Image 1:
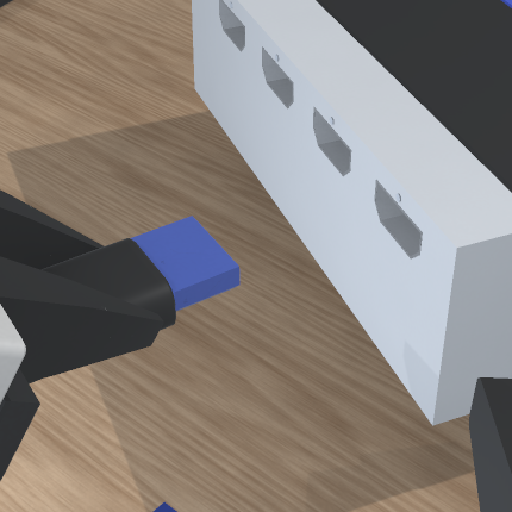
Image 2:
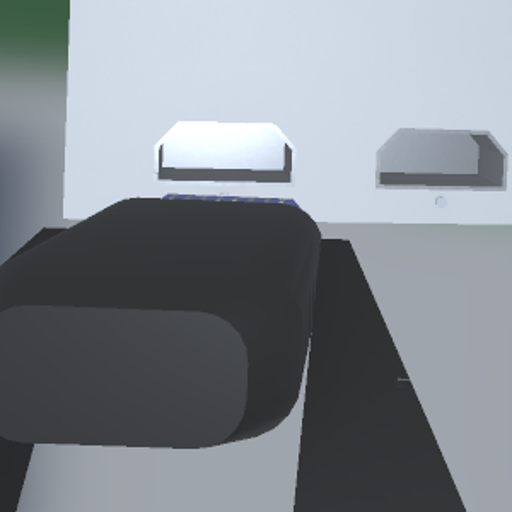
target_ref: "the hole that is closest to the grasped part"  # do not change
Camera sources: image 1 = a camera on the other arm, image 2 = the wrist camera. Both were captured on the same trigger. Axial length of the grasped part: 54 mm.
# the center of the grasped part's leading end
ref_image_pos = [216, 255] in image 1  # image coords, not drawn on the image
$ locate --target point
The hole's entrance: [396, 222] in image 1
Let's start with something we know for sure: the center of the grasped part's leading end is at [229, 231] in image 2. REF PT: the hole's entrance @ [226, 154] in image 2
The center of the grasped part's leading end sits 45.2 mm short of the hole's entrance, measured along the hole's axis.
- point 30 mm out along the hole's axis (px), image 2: [230, 180]
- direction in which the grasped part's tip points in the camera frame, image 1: [0.86, -0.31, 0.41]

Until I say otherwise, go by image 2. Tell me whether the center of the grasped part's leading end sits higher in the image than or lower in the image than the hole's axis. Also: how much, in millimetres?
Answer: 3.8 mm lower
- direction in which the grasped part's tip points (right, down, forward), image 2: [-0.02, -0.02, 1.00]
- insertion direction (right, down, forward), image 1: [0.93, -0.21, 0.31]
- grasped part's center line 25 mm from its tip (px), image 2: [192, 277]
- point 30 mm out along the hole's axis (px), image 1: [279, 251]

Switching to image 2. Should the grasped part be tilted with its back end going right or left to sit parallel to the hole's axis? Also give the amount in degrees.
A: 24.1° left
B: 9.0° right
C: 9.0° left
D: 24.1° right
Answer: B

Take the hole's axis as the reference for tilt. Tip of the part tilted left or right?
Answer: Right
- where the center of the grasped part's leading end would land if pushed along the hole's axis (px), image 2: [223, 177]

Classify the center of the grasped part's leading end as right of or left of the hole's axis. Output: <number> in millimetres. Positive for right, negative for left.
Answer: -0.5
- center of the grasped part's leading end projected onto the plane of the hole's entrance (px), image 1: [398, 210]

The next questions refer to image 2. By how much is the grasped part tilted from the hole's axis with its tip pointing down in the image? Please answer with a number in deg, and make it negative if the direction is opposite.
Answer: +1.8

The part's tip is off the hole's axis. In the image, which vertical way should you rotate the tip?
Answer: Up
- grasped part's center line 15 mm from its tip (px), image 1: [155, 278]

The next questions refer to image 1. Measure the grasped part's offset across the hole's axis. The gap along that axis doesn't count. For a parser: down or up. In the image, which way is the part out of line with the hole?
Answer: up

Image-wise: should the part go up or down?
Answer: Down
